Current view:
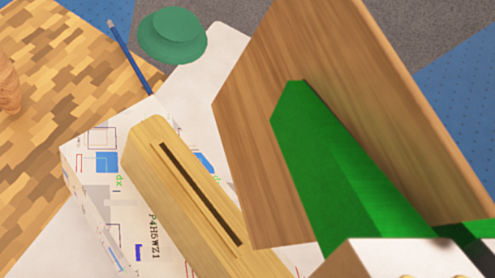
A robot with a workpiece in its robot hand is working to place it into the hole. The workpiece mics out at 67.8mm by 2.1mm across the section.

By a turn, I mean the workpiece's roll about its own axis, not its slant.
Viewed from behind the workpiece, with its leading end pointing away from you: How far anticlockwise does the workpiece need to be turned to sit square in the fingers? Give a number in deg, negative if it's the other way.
-5
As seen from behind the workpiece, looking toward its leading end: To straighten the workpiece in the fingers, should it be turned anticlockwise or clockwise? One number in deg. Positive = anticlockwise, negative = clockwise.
-5
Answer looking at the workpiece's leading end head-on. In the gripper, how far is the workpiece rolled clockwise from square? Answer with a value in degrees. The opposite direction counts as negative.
5
